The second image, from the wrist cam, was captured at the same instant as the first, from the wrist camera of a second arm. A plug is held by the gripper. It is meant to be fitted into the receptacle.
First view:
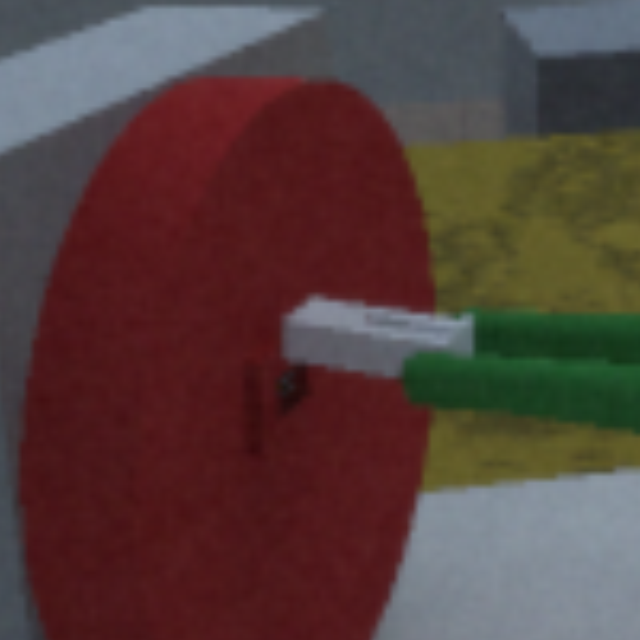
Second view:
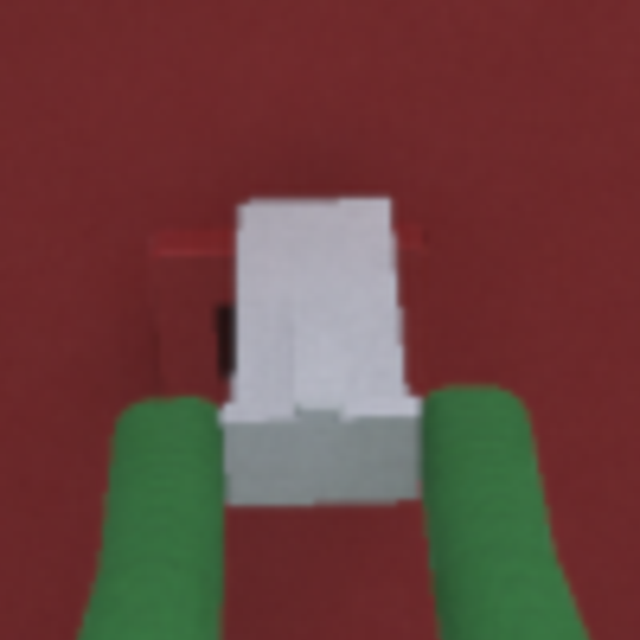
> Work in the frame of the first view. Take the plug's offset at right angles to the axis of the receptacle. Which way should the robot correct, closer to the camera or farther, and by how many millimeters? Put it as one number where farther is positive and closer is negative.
+2 mm

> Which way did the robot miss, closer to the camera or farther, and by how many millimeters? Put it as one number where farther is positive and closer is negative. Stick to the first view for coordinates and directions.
-2 mm

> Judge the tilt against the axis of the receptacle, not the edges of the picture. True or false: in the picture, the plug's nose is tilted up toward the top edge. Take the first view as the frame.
True

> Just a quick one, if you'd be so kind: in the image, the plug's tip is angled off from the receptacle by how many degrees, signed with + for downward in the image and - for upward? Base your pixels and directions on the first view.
-3°

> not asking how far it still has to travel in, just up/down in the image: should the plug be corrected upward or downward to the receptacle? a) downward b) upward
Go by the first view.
a

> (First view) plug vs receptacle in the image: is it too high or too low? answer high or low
high
